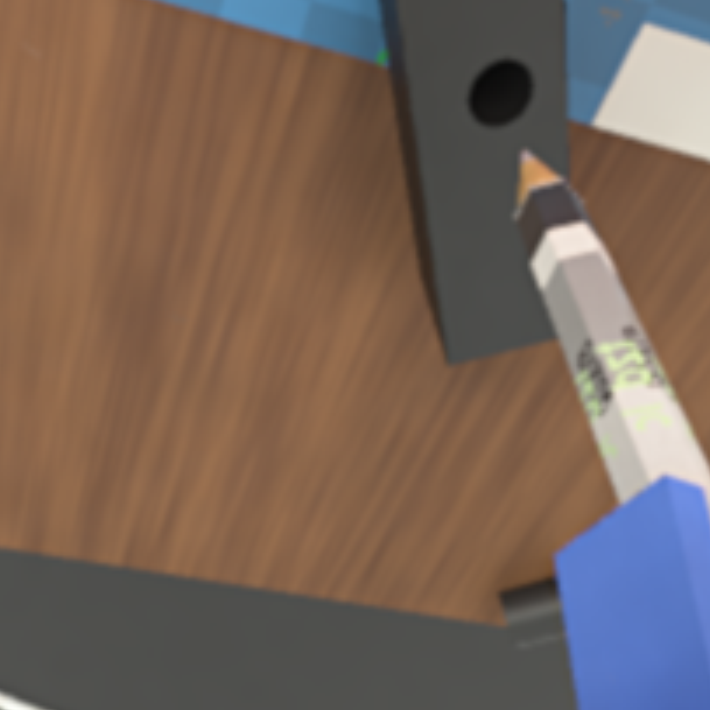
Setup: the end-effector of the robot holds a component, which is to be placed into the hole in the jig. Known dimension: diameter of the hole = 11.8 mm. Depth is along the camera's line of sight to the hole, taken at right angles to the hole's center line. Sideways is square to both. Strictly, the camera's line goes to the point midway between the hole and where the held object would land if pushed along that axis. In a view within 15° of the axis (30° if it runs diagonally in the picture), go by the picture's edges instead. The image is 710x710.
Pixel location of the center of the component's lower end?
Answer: [524, 154]

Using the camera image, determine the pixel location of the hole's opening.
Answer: [500, 94]

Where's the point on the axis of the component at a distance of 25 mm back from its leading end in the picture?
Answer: [555, 227]

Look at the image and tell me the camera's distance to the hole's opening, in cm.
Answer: 21.0 cm

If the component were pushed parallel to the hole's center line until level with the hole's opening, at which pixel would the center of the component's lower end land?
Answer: [495, 96]

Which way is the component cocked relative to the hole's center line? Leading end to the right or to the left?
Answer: right

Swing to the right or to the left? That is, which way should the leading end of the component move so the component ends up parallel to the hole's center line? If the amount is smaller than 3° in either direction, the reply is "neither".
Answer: neither

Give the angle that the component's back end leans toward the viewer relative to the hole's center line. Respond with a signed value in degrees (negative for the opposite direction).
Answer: 3
